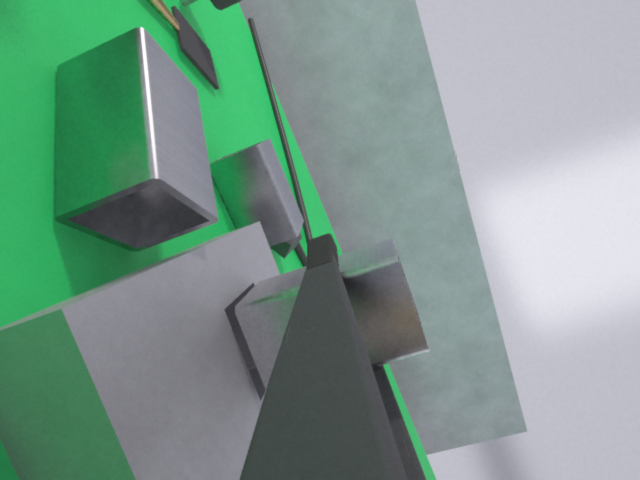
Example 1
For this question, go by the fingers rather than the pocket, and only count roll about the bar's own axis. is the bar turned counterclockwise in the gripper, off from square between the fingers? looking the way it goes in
no
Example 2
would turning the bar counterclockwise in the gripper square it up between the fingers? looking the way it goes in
yes
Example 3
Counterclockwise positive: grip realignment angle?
+22°
